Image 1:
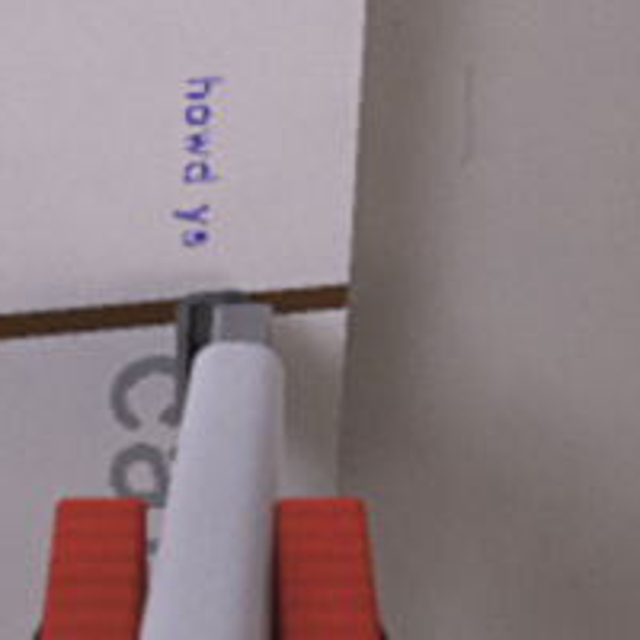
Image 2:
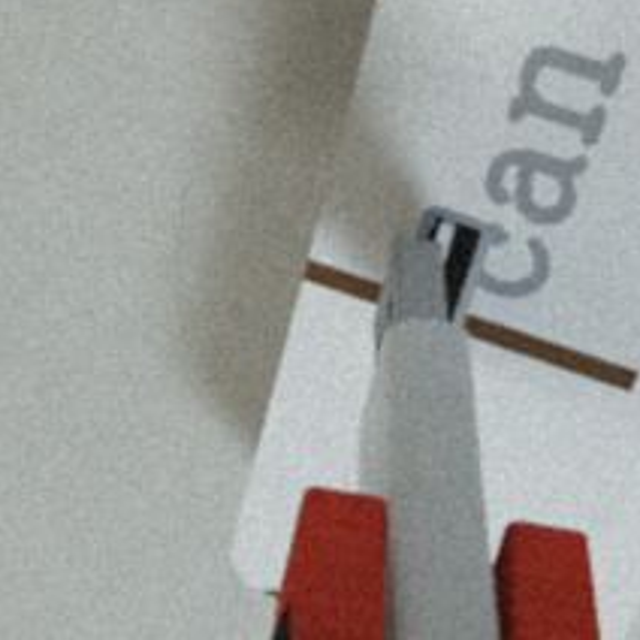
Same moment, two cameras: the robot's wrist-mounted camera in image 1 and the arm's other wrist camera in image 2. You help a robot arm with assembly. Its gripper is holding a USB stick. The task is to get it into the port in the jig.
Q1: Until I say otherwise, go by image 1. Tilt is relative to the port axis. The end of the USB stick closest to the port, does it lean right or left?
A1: It leans right.

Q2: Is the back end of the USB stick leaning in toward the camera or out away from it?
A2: toward

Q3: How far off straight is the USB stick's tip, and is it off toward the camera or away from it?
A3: 10.1°, away from the camera

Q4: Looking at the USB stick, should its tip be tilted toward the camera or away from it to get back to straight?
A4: toward

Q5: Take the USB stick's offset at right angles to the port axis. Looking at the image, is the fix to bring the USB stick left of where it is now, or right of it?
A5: The fix is to bring it left.
